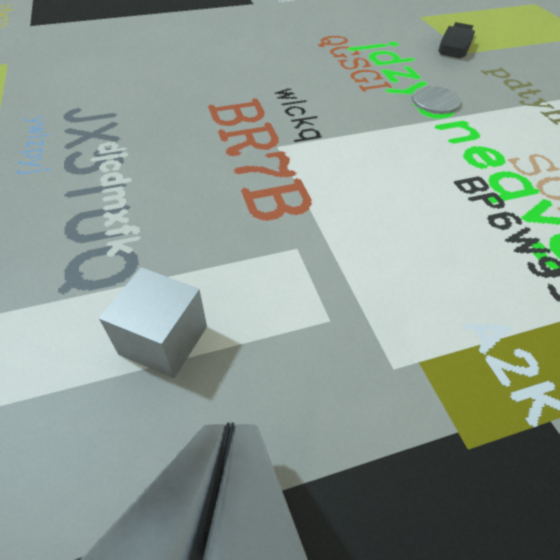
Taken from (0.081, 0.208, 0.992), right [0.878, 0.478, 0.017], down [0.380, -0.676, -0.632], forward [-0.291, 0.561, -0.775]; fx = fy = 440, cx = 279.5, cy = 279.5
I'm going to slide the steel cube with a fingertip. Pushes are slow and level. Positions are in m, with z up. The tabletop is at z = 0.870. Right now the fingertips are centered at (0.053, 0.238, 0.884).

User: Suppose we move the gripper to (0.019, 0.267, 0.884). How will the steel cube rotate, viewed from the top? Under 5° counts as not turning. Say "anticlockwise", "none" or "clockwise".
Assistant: anticlockwise
